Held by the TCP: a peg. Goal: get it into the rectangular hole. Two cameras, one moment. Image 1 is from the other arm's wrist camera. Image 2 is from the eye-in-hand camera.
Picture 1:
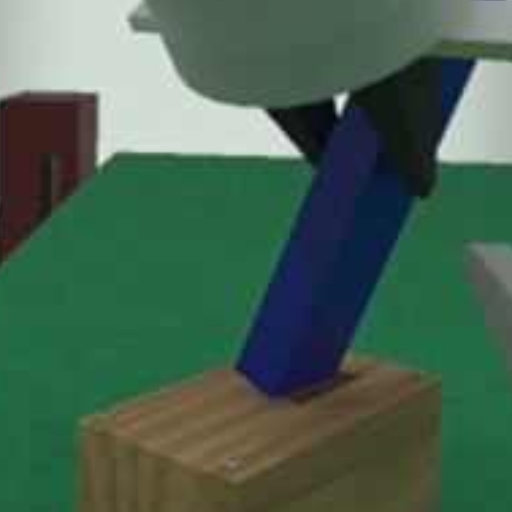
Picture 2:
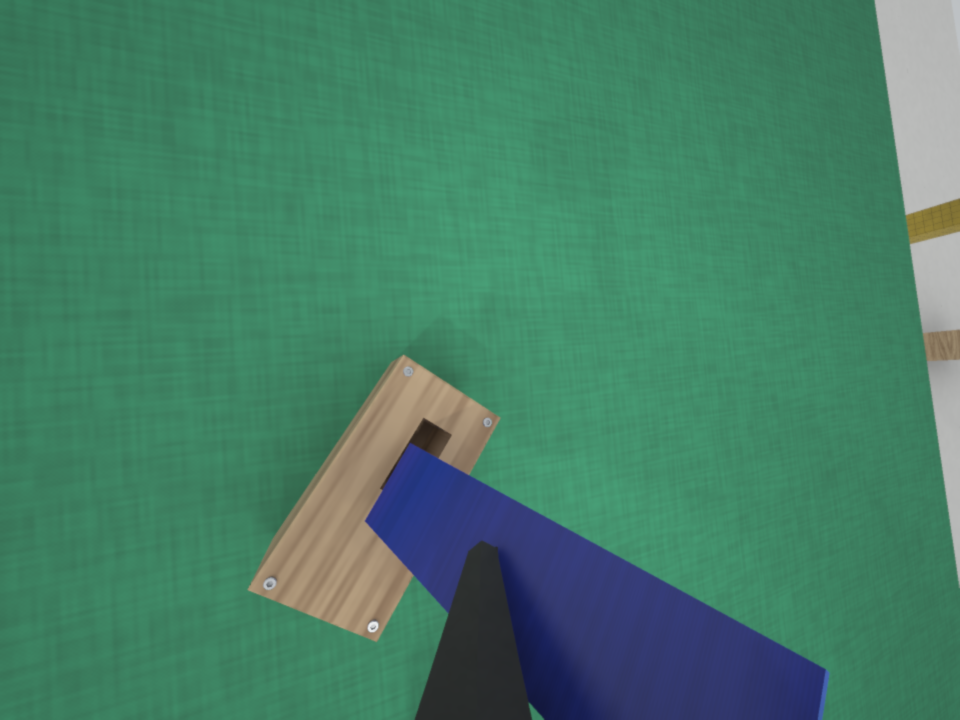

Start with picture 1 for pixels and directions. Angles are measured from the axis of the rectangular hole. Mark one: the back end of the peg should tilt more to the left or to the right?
left
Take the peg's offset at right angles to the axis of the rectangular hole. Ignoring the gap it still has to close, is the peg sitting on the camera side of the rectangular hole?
Yes
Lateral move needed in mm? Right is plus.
7.7 mm
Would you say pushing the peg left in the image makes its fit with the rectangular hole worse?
Yes
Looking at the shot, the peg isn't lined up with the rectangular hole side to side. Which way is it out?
Left
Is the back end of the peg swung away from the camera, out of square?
No
